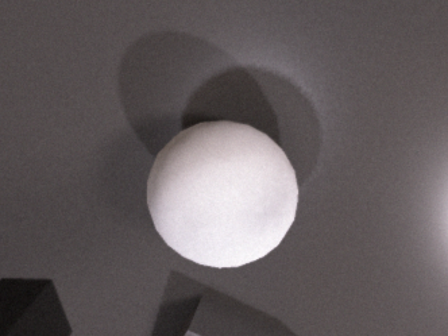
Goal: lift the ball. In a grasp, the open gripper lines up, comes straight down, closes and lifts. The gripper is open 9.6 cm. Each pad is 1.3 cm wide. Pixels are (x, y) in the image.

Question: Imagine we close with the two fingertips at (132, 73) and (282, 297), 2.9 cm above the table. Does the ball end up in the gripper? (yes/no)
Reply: yes
